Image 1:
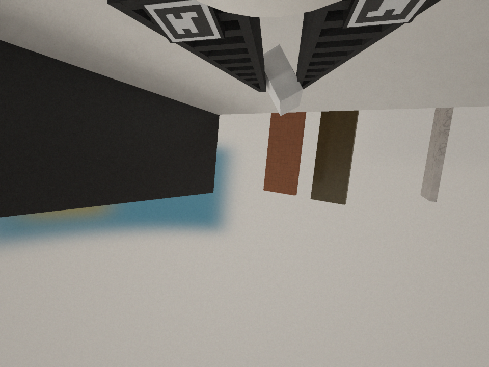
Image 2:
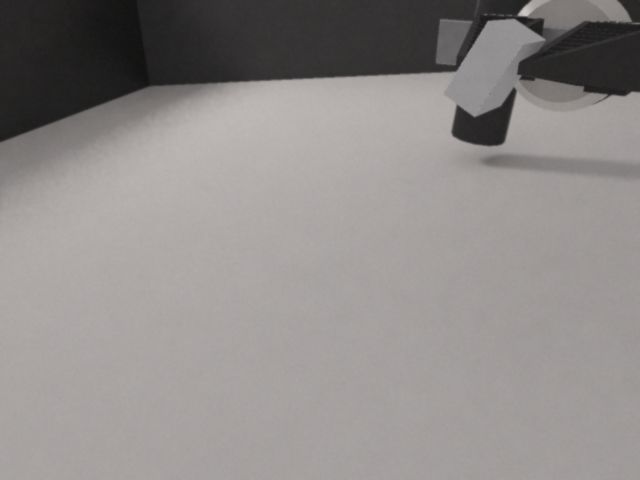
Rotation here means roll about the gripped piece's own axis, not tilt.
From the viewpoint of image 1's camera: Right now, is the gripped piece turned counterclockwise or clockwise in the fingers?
counterclockwise
